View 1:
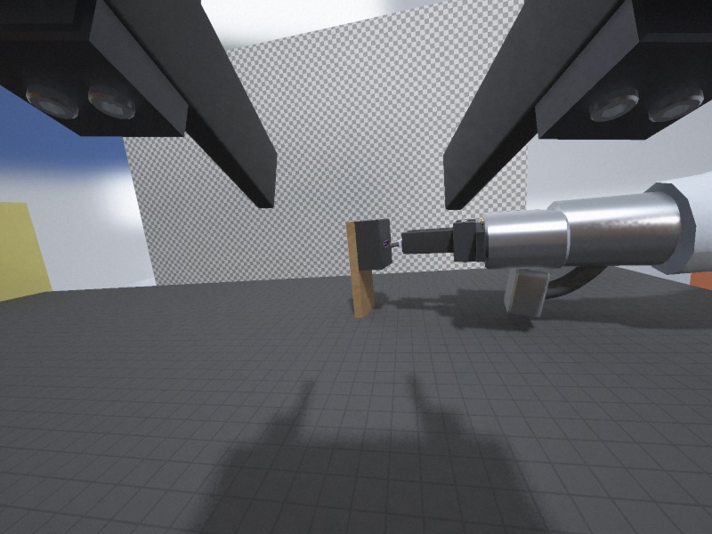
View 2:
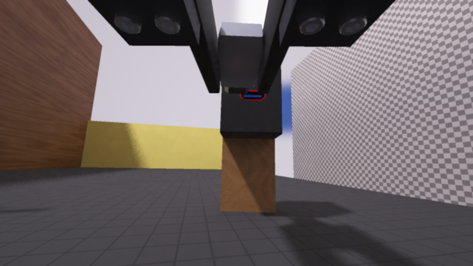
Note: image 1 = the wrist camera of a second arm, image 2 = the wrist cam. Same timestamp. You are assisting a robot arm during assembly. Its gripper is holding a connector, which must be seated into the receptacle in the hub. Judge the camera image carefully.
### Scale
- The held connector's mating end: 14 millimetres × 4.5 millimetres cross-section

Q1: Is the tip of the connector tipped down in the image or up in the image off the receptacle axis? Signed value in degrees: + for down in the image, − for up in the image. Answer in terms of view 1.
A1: 8.1
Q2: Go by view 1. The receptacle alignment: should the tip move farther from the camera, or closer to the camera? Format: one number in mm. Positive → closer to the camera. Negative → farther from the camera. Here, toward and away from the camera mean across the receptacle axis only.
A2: -9.8
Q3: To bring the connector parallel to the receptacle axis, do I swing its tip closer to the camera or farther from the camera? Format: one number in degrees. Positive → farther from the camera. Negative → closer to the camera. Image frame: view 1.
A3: 1.8
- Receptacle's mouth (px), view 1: x=386, y=243
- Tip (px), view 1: x=391, y=244
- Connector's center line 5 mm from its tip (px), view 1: x=396, y=243
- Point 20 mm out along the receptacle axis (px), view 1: x=405, y=242
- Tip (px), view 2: x=236, y=90
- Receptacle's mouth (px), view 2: x=252, y=95
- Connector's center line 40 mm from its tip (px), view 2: x=241, y=34
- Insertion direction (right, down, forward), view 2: [0.01, 0.16, 0.99]
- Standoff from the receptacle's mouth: 8.3 mm
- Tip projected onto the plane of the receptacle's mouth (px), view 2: x=236, y=95
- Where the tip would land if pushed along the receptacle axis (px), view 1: x=383, y=245
